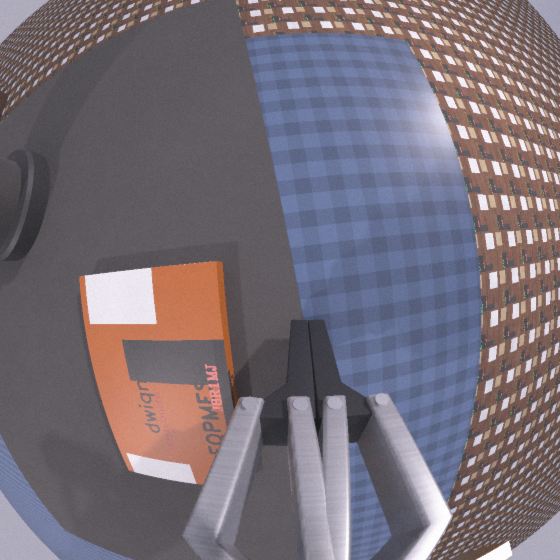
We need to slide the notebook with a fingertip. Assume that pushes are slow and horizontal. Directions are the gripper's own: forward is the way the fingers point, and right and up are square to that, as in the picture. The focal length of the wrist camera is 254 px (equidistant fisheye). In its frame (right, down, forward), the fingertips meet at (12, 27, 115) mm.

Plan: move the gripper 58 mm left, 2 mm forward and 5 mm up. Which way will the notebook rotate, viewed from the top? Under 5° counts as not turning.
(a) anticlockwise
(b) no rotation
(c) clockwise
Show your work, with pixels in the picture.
The push goes from (306, 337) to (185, 322).
In the picture, it goes mostly left.
The center of mass is at (159, 390).
The push's line passes above the center of mass.
Pushing left, above the center of mass, turns it counterclockwise.
Answer: a

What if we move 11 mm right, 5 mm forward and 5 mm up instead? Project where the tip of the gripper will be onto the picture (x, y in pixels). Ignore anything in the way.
(329, 321)
